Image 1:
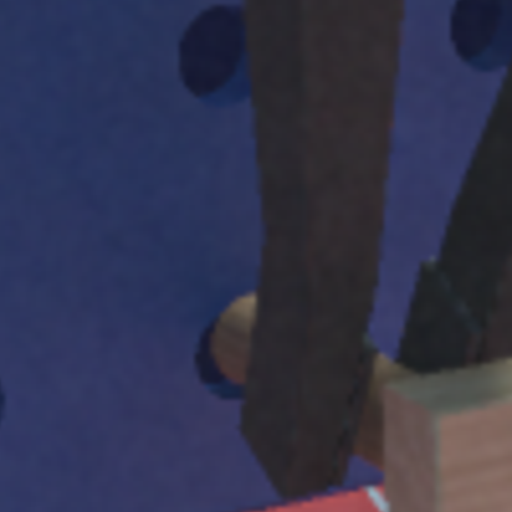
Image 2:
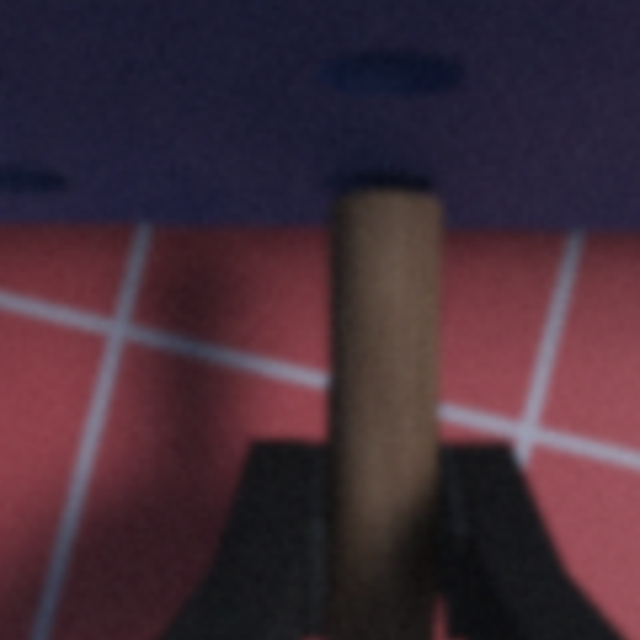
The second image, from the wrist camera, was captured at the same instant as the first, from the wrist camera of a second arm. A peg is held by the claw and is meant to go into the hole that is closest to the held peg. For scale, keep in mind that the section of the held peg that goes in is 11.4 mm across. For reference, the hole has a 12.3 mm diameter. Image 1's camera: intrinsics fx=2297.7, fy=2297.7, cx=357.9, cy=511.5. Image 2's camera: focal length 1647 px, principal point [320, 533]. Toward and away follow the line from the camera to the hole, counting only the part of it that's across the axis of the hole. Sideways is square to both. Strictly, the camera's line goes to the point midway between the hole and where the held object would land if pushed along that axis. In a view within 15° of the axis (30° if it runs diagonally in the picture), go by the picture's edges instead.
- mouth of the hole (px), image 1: [239, 353]
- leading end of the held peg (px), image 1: [253, 338]
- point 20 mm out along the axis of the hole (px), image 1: [311, 396]
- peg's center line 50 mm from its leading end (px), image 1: [455, 454]
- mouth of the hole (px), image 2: [376, 185]
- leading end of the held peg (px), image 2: [385, 205]
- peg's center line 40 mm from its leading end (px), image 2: [380, 599]
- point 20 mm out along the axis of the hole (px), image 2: [374, 378]
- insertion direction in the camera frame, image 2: [0.01, -1.00, 0.03]
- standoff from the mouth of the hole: 2.6 mm
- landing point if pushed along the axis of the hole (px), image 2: [385, 179]
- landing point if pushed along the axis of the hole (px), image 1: [244, 333]
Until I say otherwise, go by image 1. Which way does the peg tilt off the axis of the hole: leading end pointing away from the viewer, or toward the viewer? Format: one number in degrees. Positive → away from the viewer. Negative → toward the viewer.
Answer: 0
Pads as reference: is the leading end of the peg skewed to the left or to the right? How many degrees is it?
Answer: 0 degrees
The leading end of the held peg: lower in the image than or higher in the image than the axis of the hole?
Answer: higher
